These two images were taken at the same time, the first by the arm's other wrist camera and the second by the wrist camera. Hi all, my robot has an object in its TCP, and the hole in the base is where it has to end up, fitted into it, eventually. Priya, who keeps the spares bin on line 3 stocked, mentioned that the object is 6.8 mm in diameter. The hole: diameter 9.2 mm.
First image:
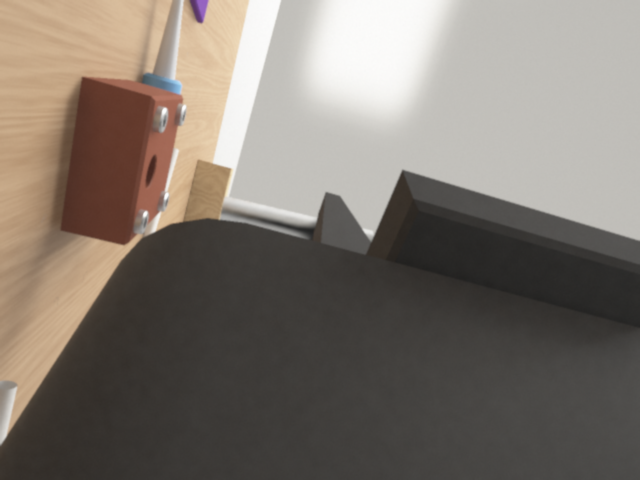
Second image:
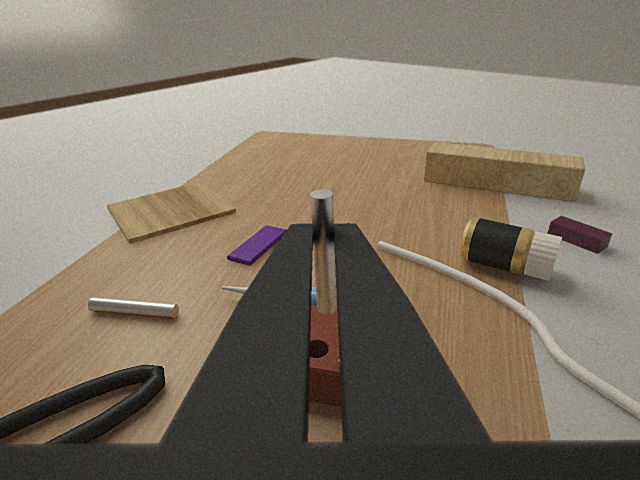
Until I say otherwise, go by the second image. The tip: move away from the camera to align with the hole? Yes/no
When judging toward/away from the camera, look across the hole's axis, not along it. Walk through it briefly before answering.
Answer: The second image: tip at [327, 307], hole at [316, 348]
The first image: tip at [222, 208], hole at [151, 172]
Let g be the gap along the axis, d the offset away from the second image's camera, and s the offset to the right in the second image
s ≈ 4.3 mm
In the second image it looks 13.5 mm out along the axis: 0.72 g + 0.69 d - 0.01 s = 13.5
In the first image it looks 20.3 mm out along the axis: 0.98 g + 0.18 d + 0.1 s = 20.3
Solving: g = 20.6 mm, d = -1.9 mm
So: yes

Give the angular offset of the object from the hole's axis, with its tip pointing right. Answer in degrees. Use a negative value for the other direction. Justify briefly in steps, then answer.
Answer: Tip at [327, 307]
30 mm back along its center line: [323, 231]
If it were straight, that would be at [325, 232]
The difference has a component of 2.1 px left
At about 3.2 px/mm, that's 2.1 / 3.2 = 0.7 mm
Its tail end leans asin(0.7 / 30) = 1° that way, so its tip points right
So: 1
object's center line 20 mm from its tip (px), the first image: [292, 224]
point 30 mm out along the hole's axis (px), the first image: [259, 200]
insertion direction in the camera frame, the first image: [-0.96, -0.24, -0.15]
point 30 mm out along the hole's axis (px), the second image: [313, 282]
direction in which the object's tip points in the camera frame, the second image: [0.05, 0.87, 0.50]
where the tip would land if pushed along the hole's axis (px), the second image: [328, 351]
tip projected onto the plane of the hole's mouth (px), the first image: [147, 189]

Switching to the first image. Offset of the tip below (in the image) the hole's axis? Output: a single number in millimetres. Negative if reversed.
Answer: 4.7

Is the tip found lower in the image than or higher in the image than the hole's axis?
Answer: lower
